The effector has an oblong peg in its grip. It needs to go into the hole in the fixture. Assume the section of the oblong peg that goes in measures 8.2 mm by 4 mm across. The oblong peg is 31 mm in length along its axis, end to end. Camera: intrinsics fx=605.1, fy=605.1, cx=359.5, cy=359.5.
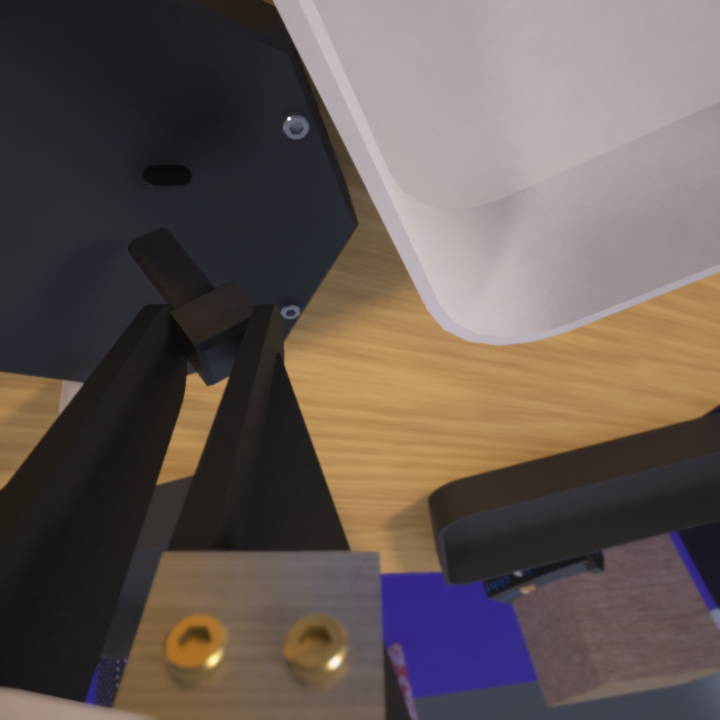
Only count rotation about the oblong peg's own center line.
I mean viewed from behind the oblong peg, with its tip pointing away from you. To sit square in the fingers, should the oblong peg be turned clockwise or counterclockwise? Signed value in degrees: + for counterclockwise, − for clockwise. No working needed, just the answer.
3
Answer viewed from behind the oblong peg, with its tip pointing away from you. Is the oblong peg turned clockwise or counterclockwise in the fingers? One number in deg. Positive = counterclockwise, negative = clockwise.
-3
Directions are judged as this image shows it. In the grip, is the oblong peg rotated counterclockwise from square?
no
